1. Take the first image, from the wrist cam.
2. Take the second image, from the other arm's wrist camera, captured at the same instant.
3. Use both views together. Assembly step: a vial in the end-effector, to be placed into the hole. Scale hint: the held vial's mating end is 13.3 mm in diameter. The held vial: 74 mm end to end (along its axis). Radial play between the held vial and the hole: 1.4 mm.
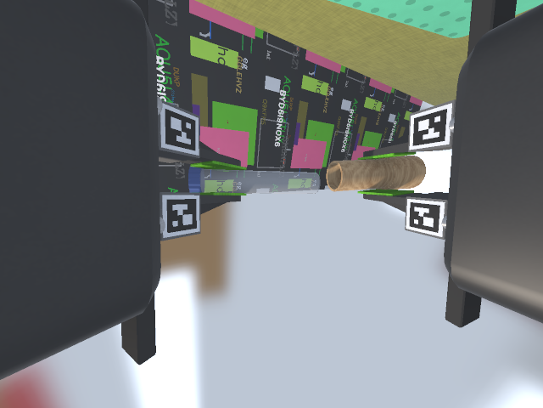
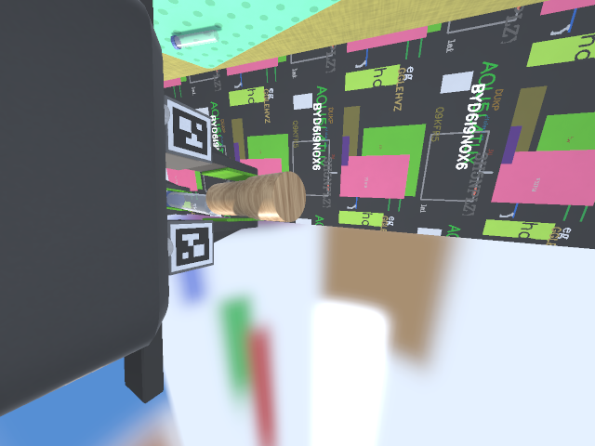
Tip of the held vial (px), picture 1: [316, 183]
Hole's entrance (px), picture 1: [333, 176]
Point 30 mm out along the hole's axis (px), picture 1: [287, 178]
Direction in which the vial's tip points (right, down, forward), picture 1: [0.98, 0.00, 0.18]
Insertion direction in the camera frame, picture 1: [0.98, -0.08, 0.18]
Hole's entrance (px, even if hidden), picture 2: [220, 199]
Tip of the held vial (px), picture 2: [215, 205]
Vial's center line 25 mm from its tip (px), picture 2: [197, 203]
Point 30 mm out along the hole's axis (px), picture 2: [197, 199]
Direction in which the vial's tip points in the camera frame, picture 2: [0.76, 0.13, -0.63]
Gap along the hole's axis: 11 mm
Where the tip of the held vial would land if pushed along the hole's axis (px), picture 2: [224, 205]
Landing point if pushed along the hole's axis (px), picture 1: [331, 182]

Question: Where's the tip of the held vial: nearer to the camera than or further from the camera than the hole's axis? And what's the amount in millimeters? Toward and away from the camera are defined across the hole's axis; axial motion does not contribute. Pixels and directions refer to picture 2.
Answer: 2 mm further

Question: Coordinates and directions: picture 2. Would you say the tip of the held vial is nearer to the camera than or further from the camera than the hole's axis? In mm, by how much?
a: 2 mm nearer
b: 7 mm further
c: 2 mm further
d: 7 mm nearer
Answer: c

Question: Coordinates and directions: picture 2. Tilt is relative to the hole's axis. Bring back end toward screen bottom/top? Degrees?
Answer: Toward screen bottom, 4°

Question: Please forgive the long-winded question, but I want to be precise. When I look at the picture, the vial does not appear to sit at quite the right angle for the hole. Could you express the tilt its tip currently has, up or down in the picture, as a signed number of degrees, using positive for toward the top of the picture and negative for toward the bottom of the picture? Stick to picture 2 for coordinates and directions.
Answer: -4°
